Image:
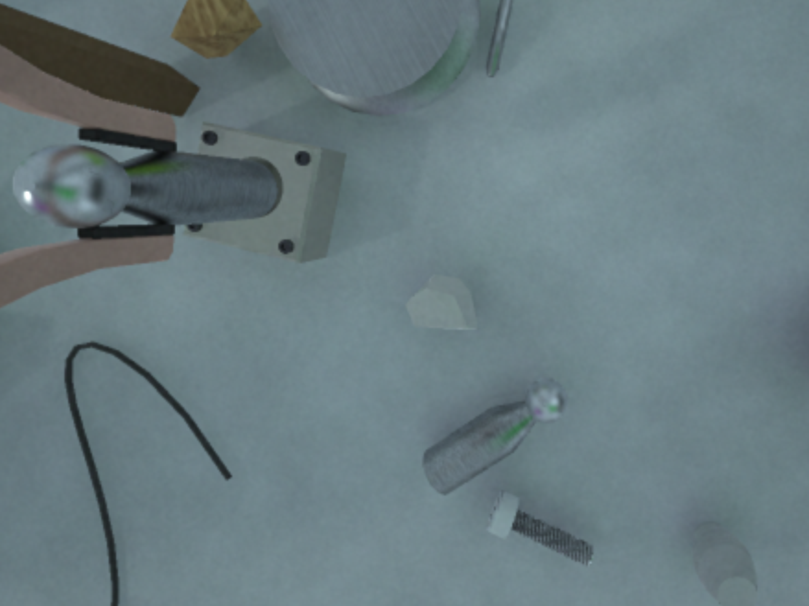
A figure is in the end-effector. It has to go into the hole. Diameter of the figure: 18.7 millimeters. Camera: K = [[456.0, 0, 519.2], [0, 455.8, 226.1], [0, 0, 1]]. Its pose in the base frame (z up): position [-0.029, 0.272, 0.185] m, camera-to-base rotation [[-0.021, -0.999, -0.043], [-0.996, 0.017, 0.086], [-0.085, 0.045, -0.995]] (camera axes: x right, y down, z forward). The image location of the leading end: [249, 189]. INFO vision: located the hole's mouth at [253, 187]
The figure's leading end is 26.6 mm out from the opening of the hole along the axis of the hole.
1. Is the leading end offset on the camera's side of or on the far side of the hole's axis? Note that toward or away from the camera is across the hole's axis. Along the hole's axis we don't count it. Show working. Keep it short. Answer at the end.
Leading end at [249, 189], hole at [253, 187]
Gap along the axis ≈ 26.6 mm
Pushed straight in, it lands at [297, 192]
Its miss has a component of 43.7 px towards the camera
Scale that way ≈ 2.53 px/mm
Offset = 43.7 / 2.53 = 17.3 mm
So: Camera's side
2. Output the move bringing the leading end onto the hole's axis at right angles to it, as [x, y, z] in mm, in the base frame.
[2.3, 17.1, 0.0]
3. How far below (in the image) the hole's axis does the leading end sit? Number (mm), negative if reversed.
+0.9
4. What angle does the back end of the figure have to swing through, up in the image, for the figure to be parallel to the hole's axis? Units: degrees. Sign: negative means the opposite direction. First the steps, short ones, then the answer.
Leading end at [249, 189]
50 mm back along its center line: [94, 187]
If it were straight, that would be at [86, 181]
The difference has a component of 5.4 px down in the image
At about 4.84 px/mm, that's 5.4 / 4.84 = 1.1 mm
Its back end leans asin(1.1 / 50) = 1° that way, so its leading end points up in the image
So: +1
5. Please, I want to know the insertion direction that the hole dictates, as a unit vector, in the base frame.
[0.00, 0.00, -1.00]
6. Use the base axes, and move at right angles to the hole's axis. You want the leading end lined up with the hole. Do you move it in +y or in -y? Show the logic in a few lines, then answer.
Move down in the image ≈ -0.9 mm, along [-1.00, 0.08, 0.00]
Move away from the camera ≈ 17.2 mm, along [0.08, 1.00, 0.00]
y: -0.9 × 0.08 + 17.2 × 1.0 = 17.1 mm
So: +y
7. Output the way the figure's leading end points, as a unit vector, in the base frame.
[0.02, 0.03, -1.00]
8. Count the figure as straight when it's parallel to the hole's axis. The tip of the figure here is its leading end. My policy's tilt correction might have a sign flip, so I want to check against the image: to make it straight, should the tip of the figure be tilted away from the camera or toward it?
The tip should be tilted toward the camera.
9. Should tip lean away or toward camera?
toward
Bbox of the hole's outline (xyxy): [225, 156, 282, 217]
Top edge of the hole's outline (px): [254, 156]
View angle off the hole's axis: 35°
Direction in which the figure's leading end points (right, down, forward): [0.05, -0.07, 1.00]
